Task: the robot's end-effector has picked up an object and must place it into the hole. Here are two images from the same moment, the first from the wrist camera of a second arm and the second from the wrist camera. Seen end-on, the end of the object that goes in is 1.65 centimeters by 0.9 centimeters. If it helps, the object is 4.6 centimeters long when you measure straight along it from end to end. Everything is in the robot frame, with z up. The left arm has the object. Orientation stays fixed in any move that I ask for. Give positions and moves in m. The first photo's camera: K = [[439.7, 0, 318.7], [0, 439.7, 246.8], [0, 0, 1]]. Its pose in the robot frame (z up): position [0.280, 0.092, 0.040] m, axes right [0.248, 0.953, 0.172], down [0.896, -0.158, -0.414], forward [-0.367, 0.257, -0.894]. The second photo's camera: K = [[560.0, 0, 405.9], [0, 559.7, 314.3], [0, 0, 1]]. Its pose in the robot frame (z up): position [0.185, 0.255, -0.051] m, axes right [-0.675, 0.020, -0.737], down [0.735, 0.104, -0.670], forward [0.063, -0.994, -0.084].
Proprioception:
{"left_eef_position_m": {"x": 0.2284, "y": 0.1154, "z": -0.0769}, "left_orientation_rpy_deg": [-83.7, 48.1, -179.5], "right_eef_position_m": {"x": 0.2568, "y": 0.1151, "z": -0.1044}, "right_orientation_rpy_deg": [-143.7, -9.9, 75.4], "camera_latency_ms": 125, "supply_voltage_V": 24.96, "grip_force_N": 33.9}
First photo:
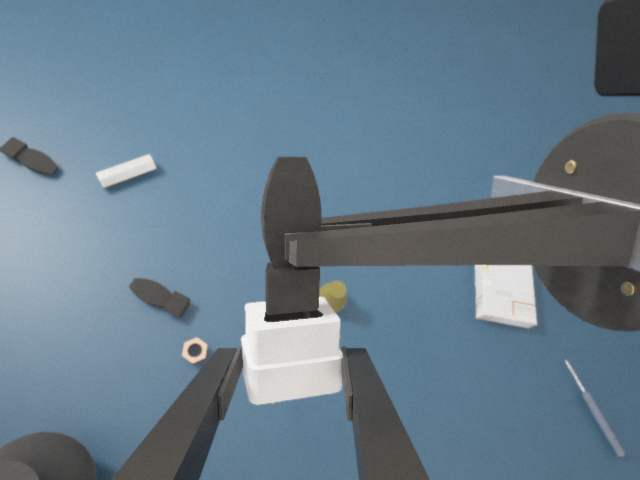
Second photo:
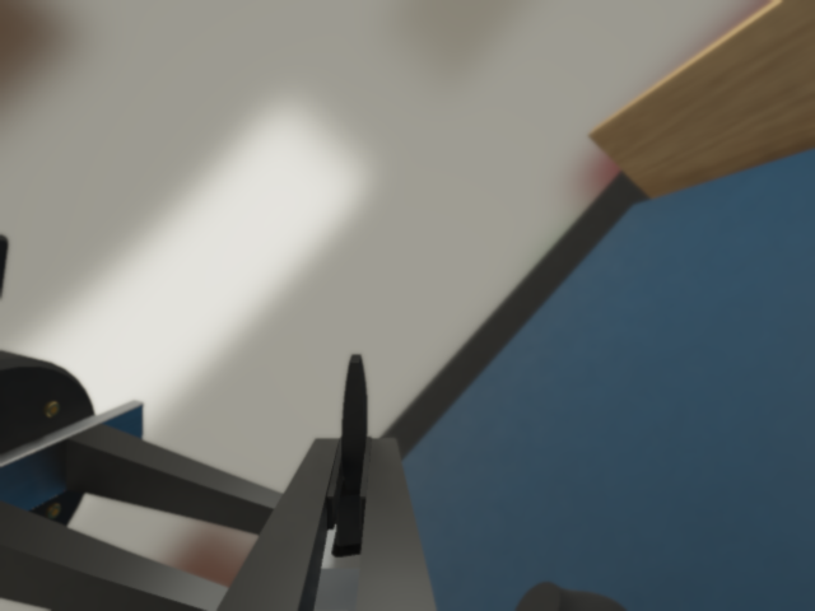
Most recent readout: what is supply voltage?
24.96 V
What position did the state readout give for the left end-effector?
{"x": 0.2284, "y": 0.1154, "z": -0.0769}
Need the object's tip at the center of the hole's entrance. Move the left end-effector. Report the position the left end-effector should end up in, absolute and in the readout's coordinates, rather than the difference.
{"x": 0.2299, "y": 0.1157, "z": -0.0782}
